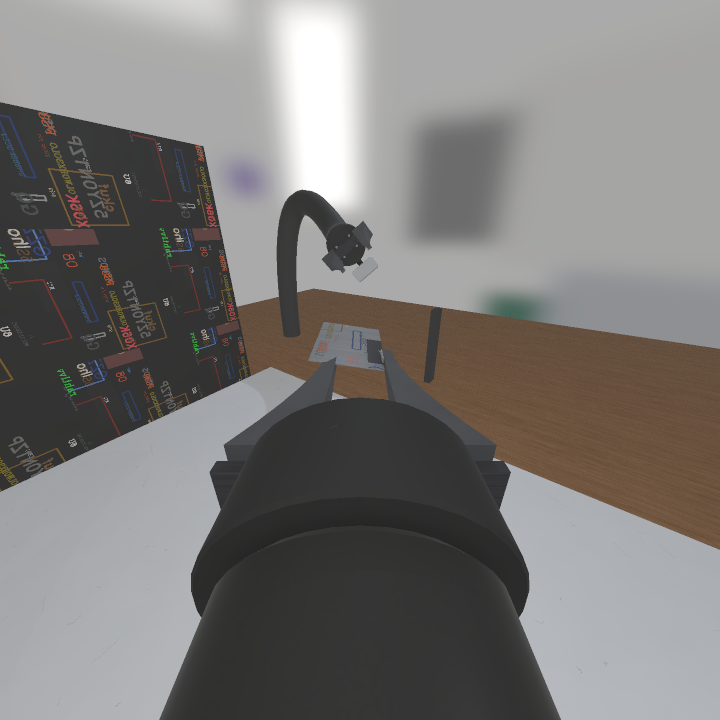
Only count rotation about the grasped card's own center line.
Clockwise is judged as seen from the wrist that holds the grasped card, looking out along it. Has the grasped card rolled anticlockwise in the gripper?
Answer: No
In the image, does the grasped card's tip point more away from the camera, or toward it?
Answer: Away
